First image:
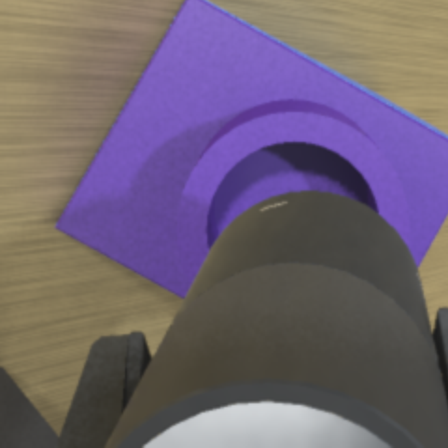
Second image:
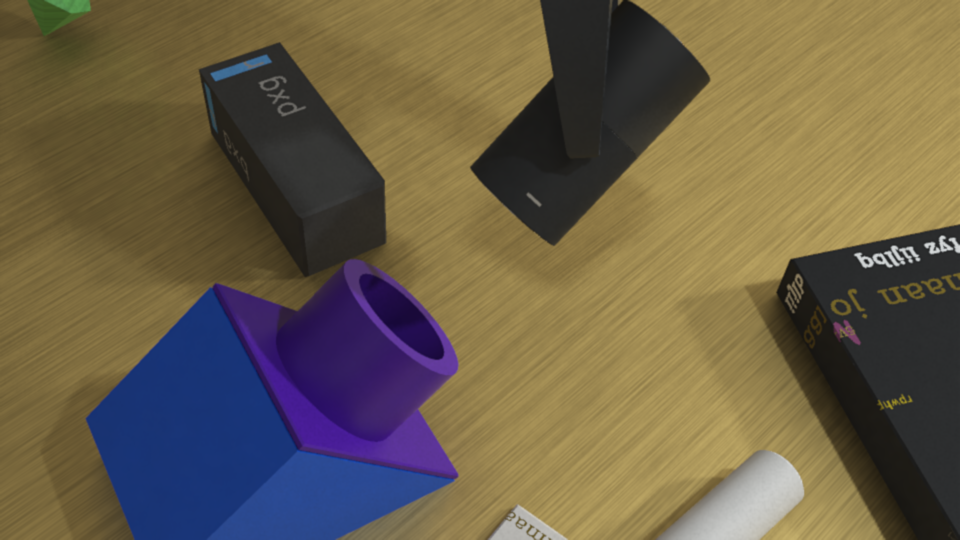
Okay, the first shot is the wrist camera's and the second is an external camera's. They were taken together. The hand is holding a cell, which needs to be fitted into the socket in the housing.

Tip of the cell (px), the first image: [310, 300]
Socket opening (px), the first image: [293, 228]
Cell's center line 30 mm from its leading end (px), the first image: [292, 429]
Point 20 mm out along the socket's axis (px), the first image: [297, 262]
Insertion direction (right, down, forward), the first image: [-0.05, 0.02, 1.00]
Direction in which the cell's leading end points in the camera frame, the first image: [0.04, -0.03, 1.00]
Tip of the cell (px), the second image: [511, 207]
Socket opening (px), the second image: [402, 316]
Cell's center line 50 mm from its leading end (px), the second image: [667, 39]
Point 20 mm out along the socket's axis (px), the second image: [462, 257]
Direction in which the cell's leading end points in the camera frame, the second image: [-0.68, 0.72, 0.13]
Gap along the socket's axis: 36.5 mm
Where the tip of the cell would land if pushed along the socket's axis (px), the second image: [400, 316]
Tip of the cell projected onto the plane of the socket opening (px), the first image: [301, 229]
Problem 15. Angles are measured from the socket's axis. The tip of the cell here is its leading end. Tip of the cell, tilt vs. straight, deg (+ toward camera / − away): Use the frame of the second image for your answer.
5°
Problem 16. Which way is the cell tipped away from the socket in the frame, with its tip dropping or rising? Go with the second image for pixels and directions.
dropping
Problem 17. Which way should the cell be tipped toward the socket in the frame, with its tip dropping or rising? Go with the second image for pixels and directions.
rising
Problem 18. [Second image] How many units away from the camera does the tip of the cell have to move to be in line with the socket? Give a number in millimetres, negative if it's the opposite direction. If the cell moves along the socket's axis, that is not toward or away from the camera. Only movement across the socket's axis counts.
1.1
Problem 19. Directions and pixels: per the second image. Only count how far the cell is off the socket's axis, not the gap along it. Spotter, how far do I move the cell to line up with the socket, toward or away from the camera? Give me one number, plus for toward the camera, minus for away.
-1.1 mm
